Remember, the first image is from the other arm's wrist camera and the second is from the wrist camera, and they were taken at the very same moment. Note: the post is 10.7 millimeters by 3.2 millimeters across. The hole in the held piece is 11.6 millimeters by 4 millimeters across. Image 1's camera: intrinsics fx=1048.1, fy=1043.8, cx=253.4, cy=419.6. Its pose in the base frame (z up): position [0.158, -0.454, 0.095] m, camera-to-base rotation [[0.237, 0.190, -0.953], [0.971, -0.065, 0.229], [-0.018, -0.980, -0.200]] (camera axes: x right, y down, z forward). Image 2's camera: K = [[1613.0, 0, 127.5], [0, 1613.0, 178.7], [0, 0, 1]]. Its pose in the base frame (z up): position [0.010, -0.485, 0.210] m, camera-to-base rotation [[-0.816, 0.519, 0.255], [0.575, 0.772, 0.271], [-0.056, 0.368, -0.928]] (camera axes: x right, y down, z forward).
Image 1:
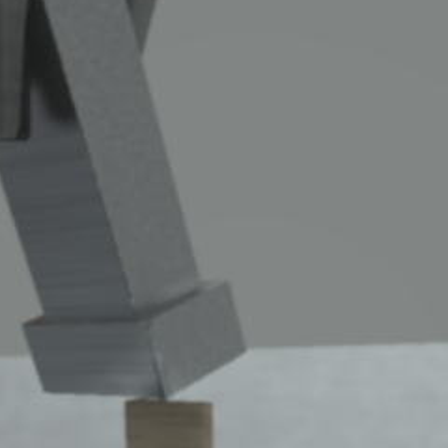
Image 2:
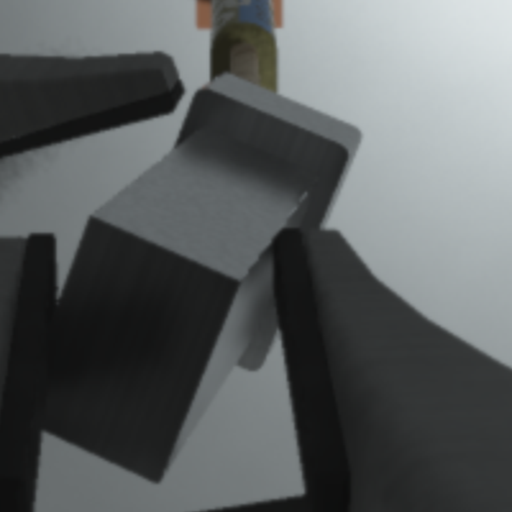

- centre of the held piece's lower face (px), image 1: [144, 374]
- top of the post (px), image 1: [167, 402]
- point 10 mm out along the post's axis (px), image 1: [164, 315]
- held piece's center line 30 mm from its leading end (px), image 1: [66, 110]
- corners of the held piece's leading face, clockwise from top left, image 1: [40, 395], [123, 353], [251, 352], [168, 400]
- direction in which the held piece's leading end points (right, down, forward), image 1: [0.24, 0.91, 0.33]
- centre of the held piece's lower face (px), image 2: [248, 208]
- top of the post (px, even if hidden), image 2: [248, 223]
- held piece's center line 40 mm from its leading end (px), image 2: [130, 345]
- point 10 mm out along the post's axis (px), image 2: [250, 269]
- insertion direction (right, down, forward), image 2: [0.06, -0.37, 0.93]
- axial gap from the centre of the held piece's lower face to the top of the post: 3.2 mm
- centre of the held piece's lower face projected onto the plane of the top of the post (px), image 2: [248, 195]
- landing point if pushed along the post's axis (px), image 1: [145, 401]

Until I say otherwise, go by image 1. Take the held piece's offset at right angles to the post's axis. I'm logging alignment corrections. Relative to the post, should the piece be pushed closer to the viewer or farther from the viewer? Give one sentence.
It should be pushed closer to the viewer.

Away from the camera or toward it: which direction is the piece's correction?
Toward the camera.

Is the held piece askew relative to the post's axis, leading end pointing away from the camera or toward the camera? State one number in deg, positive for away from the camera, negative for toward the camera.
7

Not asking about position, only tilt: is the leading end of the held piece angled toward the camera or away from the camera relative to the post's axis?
away

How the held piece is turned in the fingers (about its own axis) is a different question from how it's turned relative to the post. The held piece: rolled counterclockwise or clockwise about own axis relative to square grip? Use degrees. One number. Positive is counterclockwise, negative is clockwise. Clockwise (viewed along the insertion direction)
-22

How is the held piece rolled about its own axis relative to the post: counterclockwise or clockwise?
clockwise

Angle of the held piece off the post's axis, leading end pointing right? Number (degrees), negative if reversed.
14
